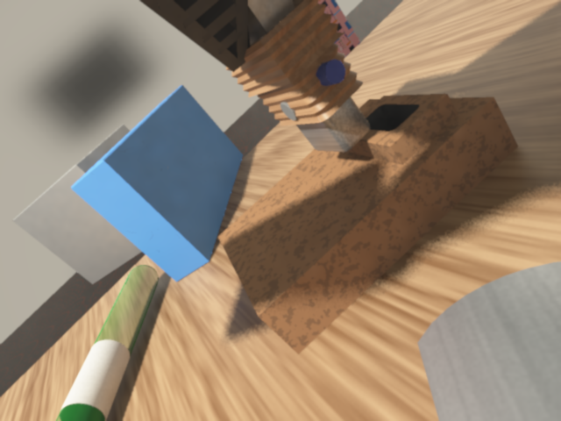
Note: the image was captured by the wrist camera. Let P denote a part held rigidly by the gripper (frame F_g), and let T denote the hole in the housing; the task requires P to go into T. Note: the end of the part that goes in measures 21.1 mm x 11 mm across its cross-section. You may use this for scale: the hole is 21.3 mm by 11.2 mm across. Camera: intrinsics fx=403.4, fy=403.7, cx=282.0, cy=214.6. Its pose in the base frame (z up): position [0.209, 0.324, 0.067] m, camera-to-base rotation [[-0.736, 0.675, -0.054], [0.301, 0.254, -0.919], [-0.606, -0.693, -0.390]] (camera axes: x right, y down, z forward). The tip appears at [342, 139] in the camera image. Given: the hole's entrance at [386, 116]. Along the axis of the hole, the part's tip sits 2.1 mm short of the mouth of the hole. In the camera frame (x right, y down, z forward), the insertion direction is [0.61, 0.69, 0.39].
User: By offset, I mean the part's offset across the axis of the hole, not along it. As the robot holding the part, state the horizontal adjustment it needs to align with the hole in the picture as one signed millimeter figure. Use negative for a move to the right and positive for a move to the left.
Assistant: -14.0 mm
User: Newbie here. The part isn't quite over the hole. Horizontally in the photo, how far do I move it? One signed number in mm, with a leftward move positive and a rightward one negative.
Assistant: -14.0 mm
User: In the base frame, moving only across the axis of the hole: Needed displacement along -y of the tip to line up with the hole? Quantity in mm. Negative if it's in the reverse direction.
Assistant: -5.4
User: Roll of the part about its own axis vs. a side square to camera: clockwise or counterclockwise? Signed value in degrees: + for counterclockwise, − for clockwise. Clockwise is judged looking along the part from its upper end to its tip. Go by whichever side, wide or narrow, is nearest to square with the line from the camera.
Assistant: 24
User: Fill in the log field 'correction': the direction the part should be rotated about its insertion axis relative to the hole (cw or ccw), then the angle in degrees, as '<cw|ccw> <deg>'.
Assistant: cw 7
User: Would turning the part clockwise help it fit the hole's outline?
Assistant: Yes.
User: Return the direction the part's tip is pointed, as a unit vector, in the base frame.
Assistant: [-0.01, 0.01, -1.00]
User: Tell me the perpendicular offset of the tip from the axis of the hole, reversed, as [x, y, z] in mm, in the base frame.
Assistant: [-12.9, 5.4, 0.0]
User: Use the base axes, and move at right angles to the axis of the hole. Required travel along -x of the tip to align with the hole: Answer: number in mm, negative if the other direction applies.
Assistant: 12.9
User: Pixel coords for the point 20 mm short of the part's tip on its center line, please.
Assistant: [302, 85]
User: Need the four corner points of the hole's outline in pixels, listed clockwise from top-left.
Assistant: [355, 127], [381, 104], [422, 104], [392, 132]
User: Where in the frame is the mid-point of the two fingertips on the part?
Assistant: [259, 34]
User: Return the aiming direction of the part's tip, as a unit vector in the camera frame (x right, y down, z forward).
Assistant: [0.62, 0.69, 0.38]
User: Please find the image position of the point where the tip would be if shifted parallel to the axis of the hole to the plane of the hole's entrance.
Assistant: [345, 144]
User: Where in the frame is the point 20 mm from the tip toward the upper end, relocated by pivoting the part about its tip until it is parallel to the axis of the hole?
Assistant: [302, 84]
